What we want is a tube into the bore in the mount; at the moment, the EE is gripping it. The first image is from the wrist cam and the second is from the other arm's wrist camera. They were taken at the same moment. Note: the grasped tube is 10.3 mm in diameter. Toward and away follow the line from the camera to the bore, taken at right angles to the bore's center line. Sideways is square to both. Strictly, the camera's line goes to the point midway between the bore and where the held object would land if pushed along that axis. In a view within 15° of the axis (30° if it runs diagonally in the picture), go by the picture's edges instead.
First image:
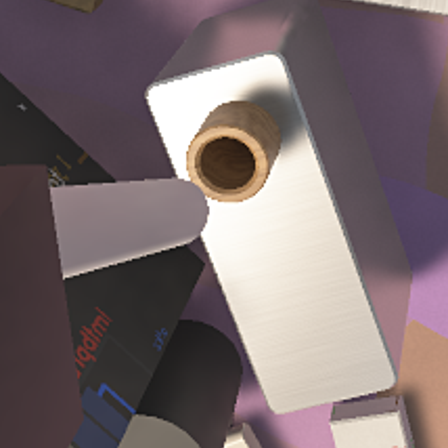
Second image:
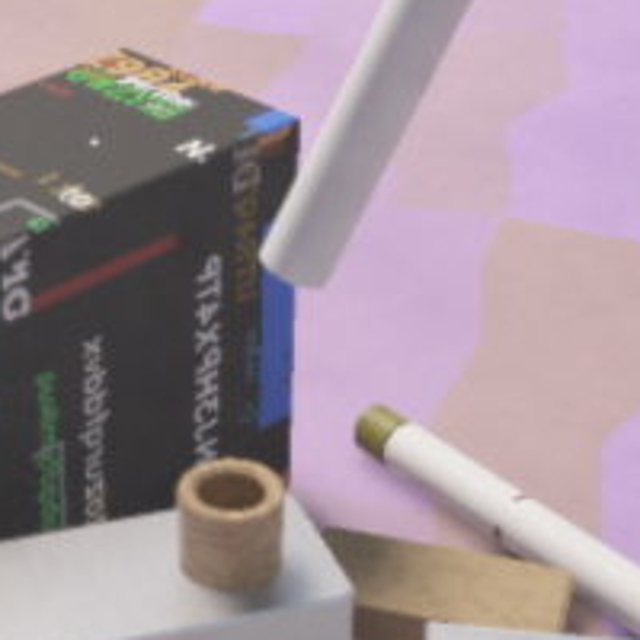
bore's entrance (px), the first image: (226, 165)
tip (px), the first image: (176, 211)
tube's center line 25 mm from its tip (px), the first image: (127, 220)
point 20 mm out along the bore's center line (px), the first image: (201, 212)
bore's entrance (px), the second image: (231, 488)
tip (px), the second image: (293, 268)
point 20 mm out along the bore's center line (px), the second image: (233, 370)
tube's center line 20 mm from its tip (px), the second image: (354, 149)
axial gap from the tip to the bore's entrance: 36.8 mm
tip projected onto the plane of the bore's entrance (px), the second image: (287, 489)
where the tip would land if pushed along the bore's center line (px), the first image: (226, 123)

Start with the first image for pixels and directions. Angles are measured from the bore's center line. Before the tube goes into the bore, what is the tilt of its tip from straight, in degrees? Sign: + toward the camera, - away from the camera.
-20°

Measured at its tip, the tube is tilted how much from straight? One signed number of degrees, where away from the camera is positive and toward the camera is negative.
+20°

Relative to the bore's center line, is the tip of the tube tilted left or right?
right

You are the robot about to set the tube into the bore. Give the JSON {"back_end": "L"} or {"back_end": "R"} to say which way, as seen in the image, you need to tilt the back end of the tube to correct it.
{"back_end": "R"}

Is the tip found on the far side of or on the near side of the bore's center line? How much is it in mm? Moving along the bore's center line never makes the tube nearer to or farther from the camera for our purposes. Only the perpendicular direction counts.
7.4 mm to the near side

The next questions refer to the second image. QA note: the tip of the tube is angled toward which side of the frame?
Left
